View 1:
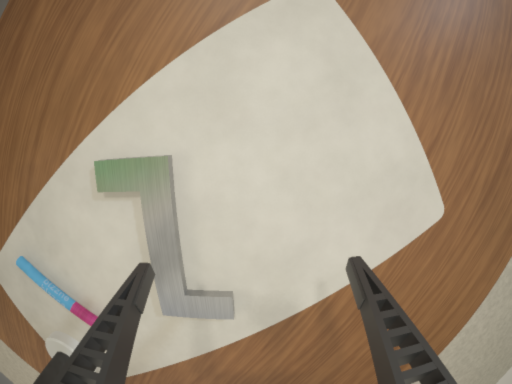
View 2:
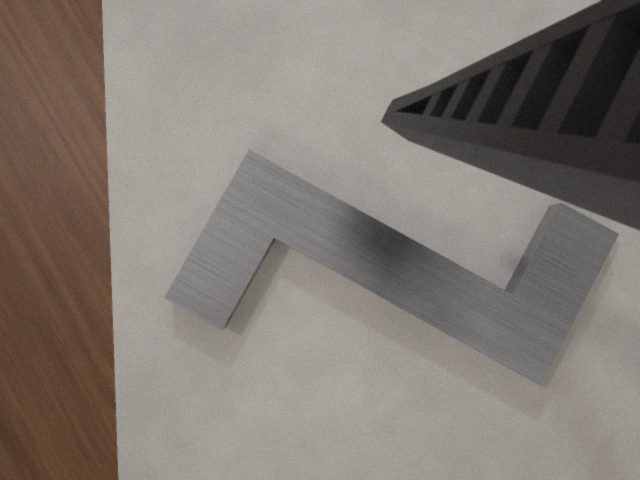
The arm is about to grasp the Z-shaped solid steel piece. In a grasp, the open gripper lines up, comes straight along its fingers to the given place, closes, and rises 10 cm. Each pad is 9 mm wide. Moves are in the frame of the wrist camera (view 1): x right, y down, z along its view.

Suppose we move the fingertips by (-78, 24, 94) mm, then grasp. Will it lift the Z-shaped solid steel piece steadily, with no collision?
Yes

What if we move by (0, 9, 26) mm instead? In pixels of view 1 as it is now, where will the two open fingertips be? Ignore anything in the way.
(169, 270) and (331, 266)

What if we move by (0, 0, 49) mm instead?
(179, 248) and (322, 244)

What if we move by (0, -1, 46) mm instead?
(178, 248) and (323, 243)

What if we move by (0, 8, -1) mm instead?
(153, 283) and (346, 279)
